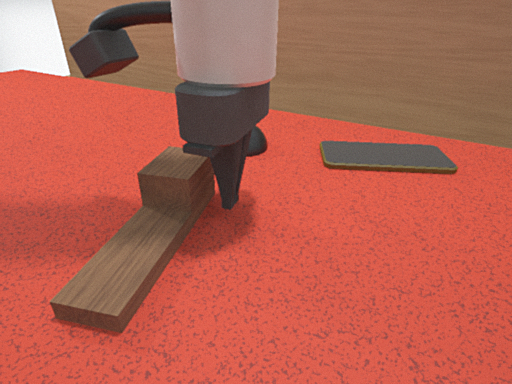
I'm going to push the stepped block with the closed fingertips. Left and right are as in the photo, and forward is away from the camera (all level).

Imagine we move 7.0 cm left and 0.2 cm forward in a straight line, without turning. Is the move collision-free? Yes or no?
No
